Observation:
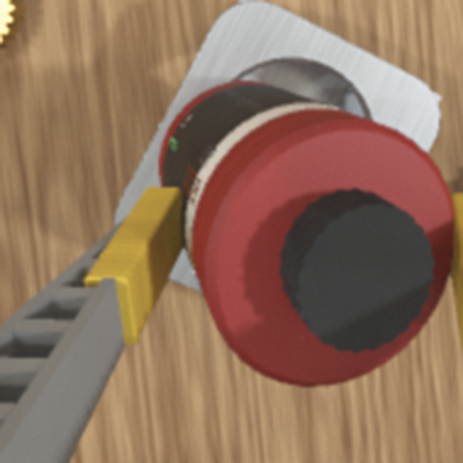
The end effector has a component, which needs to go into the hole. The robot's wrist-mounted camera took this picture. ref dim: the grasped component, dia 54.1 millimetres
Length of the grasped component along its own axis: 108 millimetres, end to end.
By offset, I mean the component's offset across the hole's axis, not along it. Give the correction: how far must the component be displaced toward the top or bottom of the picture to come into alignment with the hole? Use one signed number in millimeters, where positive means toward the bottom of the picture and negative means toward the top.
-3 mm
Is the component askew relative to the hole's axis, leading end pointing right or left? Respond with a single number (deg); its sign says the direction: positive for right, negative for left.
-15
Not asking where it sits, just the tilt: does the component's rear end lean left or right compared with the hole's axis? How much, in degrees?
15 deg right
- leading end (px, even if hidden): (241, 159)
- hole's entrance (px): (290, 143)
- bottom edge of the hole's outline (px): (290, 223)
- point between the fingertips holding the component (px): (315, 219)
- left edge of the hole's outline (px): (207, 145)
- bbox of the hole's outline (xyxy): [207, 63, 369, 223]
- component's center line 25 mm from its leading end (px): (259, 175)
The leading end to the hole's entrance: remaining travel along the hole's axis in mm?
Can't tell exactly when looking along the axis: about 6 to 29 mm. A look from the side would settle it.
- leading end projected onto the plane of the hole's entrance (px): (242, 153)
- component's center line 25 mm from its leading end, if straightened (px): (238, 176)
